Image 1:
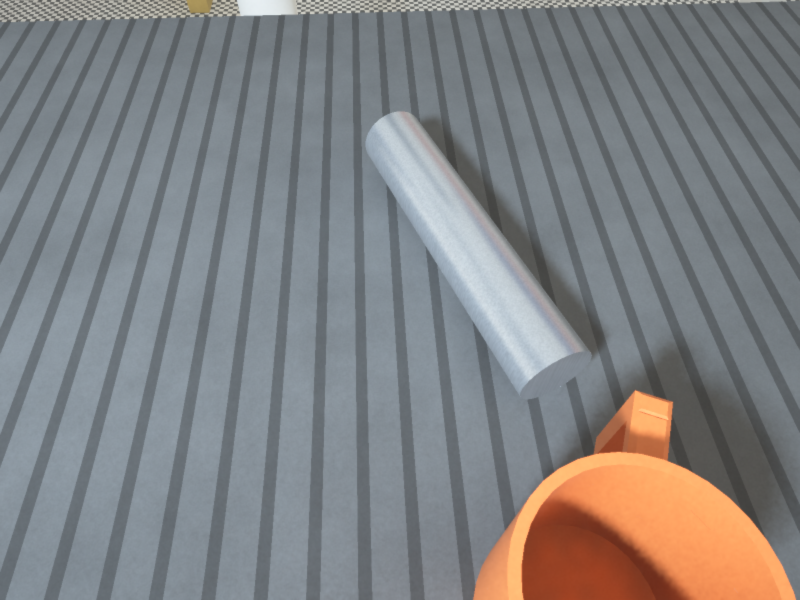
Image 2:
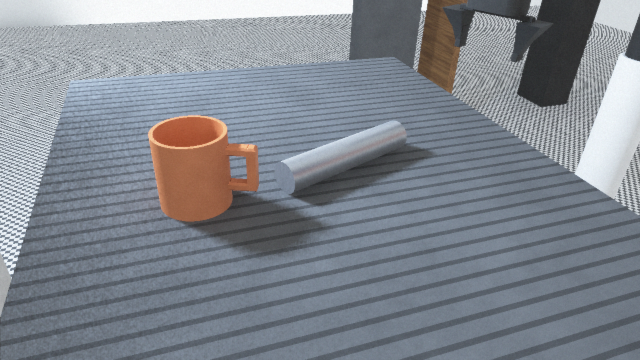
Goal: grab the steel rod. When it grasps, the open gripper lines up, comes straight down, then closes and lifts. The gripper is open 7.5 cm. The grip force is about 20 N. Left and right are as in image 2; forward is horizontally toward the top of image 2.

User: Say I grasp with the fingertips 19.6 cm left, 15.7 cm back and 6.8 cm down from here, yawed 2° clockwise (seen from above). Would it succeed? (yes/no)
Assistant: no
